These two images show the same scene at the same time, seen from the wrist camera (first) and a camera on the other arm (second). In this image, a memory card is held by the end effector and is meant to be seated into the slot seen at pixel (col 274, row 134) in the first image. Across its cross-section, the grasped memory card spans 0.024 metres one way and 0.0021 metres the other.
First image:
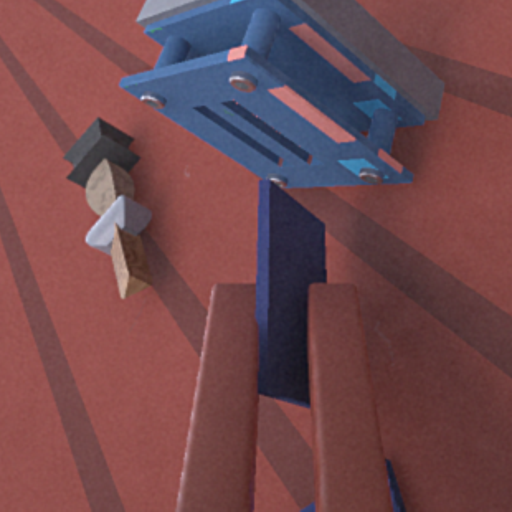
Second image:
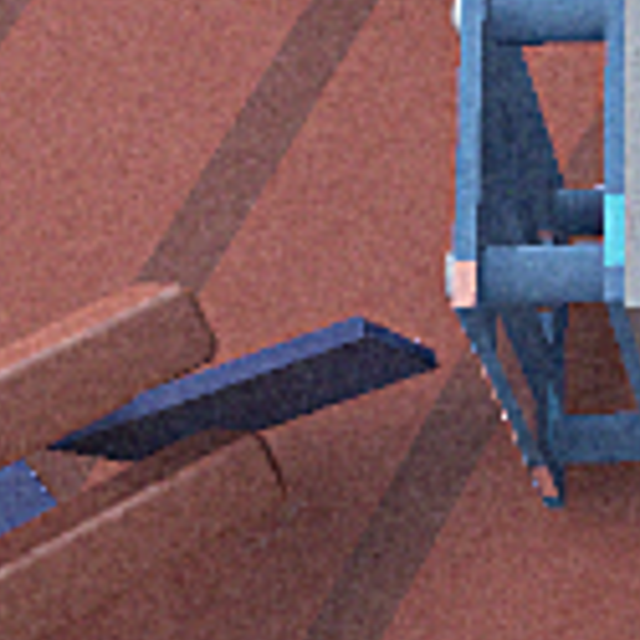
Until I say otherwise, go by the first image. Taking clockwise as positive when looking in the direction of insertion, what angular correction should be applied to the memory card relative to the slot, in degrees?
-17°

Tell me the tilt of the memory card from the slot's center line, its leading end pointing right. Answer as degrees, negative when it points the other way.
-16

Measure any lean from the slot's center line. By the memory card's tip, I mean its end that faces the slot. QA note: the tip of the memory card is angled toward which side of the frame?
Left

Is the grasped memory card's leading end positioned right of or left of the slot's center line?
right

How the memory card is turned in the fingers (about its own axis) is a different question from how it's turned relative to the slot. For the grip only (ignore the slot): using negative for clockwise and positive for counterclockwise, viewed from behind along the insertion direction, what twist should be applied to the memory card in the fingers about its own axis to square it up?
-26°

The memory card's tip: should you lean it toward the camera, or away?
toward

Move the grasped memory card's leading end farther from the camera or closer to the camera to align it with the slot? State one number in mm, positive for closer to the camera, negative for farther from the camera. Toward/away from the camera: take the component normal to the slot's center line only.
0.3

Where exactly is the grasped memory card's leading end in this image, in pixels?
(294, 202)

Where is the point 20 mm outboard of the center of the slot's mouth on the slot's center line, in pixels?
(241, 236)

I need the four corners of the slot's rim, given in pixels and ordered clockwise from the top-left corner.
(220, 102), (233, 100), (324, 164), (310, 165)

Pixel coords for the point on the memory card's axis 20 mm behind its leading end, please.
(295, 320)

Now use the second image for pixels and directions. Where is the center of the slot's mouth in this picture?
(507, 269)

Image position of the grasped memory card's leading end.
(402, 342)

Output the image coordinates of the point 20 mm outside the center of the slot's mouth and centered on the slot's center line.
(299, 279)

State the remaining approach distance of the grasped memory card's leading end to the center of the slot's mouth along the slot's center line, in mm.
11.3 mm

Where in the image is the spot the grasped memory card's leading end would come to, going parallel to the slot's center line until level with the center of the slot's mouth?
(517, 337)

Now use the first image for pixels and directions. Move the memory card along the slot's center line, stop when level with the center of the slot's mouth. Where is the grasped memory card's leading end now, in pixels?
(310, 146)

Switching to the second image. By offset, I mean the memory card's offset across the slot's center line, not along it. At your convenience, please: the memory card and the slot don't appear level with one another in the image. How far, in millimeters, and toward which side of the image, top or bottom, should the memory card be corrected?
Toward the top, 6.6 mm

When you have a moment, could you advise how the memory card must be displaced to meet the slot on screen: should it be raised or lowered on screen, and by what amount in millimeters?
Raised, 6.6 mm
